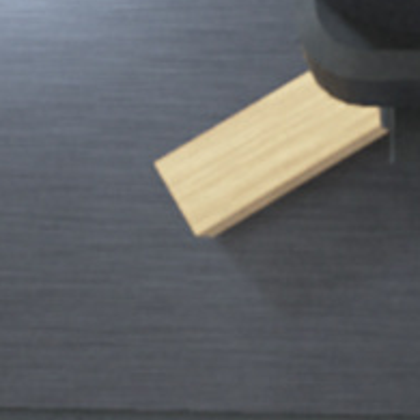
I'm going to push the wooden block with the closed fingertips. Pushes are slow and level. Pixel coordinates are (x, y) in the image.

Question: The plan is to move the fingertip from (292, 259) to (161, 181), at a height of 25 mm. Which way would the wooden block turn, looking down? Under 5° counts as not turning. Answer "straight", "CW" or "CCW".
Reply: CW
